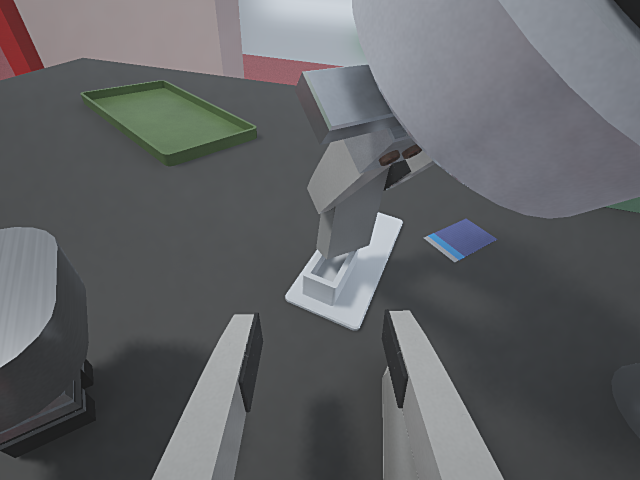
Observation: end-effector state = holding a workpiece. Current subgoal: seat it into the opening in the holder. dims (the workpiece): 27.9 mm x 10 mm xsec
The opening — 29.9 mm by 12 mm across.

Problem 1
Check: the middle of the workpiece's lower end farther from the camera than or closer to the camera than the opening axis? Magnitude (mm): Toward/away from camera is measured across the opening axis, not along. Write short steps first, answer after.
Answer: Tip at [343, 247], opening at [333, 258]
Gap along the axis ≈ 2.1 mm
Pushed straight in, it lands at [342, 250]
Its miss has a component of 9.2 px farther from the camera
Scale that way ≈ 1.33 px/mm
Offset = 9.2 / 1.33 = 6.9 mm
Answer: 6.9 mm farther

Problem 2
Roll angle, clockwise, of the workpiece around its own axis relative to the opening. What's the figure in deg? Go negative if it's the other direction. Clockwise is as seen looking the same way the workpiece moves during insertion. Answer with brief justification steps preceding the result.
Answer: Across its tip, its midline runs from [321, 254] to [363, 241]
Matched to the opening, that would run from [333, 262] to [351, 234]
So it's rolled about 33° clockwise
Answer: +33

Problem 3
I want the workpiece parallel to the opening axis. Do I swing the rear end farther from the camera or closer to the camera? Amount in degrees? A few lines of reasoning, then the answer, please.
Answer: Tip at [343, 247]
30 mm back along its center line: [353, 197]
If it were straight, that would be at [351, 200]
The difference has a component of 3.9 px farther from the camera
At about 1.19 px/mm, that's 3.9 / 1.19 = 3.3 mm
Its rear end leans asin(3.3 / 30) = 6° that way, so its tip points closer to the camera
Answer: 6 degrees closer
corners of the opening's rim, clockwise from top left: [333, 237], [353, 244], [332, 282], [310, 273]
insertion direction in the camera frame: [-0.08, 0.75, 0.65]
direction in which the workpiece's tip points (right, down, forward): [-0.11, 0.82, 0.57]
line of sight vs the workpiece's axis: 54 degrees
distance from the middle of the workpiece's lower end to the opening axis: 8.1 mm
